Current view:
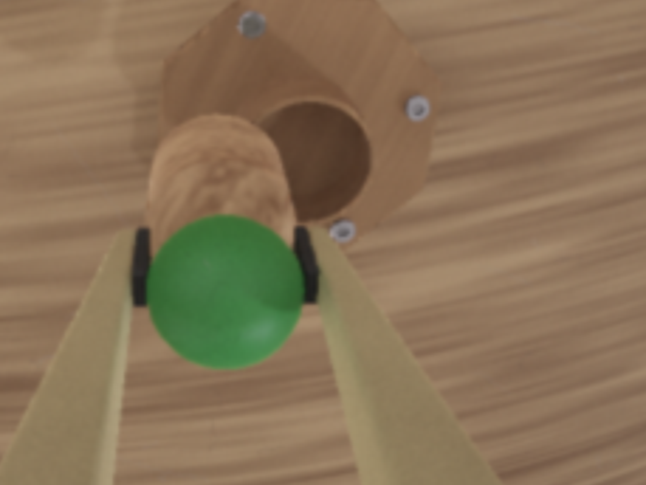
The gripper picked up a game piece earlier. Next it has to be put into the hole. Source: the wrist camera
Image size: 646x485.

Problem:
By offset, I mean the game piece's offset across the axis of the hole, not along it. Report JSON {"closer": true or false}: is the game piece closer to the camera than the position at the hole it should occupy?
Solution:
{"closer": true}
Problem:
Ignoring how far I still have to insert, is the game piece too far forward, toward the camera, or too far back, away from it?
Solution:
It's too far forward.
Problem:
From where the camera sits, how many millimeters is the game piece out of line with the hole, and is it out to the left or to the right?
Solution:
19.5 mm, to the left
